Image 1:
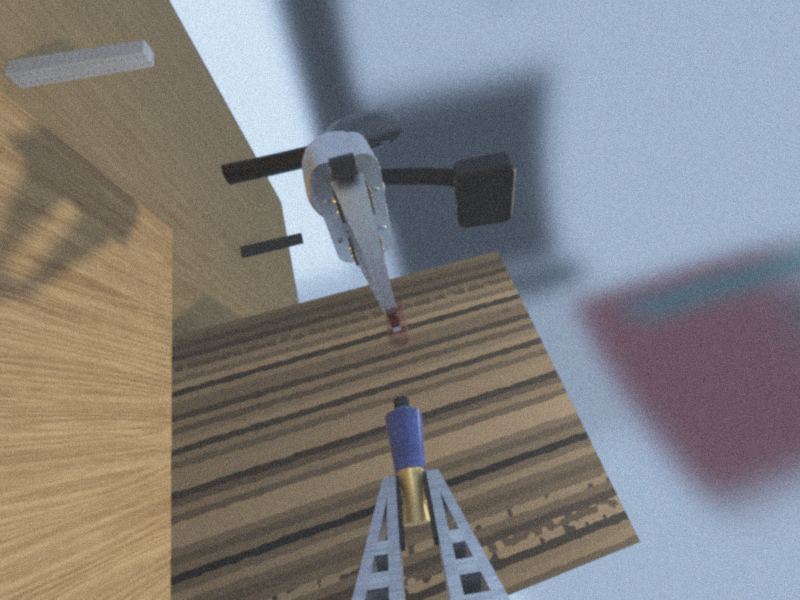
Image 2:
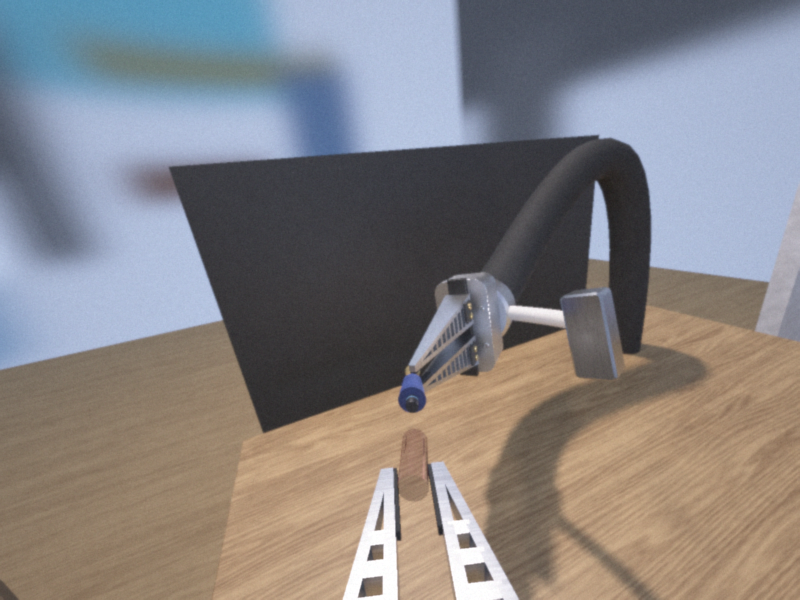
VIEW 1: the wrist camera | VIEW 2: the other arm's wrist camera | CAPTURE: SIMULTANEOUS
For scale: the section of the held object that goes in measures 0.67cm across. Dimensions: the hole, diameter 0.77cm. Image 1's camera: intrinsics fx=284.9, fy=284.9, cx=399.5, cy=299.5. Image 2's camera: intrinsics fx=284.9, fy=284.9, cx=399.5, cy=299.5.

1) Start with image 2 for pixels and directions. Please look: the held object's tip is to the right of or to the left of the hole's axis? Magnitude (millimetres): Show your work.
Leading end at [412, 407], hole at [414, 439]
Gap along the axis ≈ 29.2 mm
Pushed straight in, it lands at [409, 446]
Its miss has a component of 5.3 px to the left
Scale that way ≈ 2.42 px/mm
Offset = 5.3 / 2.42 = 2.2 mm
Answer: left, 2.2 mm

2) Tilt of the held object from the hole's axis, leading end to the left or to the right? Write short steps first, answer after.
Leading end at [412, 407]
30 mm back along its center line: [412, 380]
If it were straight, that would be at [414, 380]
The difference has a component of 1.6 px to the left
At about 1.62 px/mm, that's 1.6 / 1.62 = 1.0 mm
Its rear end leans asin(1.0 / 30) = 2° that way, so its leading end points to the right
Answer: right

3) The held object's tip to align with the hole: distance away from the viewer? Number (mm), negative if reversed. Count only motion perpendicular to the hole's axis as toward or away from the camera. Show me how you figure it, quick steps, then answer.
Image 2: leading end at [412, 407], hole at [414, 439]
Image 1: leading end at [401, 399], hole at [399, 341]
Let g be the gap along the axis, d the offset away from image 2's camera, and s the offset to the right in image 2
s ≈ -2.2 mm
In image 2 it looks 14.9 mm out along the axis: 0.6 g - 0.8 d - 0.01 s = 14.9
In image 1 it looks 24.7 mm out along the axis: 0.79 g + 0.12 d - 0.6 s = 24.7
Solving: g = 29.1 mm, d = 3.2 mm
Answer: -3.2
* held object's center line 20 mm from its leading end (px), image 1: [407, 449]
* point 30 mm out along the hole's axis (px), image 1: [407, 397]
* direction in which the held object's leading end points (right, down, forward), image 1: [-0.12, -0.71, 0.70]
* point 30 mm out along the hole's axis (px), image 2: [416, 400]
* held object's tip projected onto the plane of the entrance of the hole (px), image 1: [394, 345]
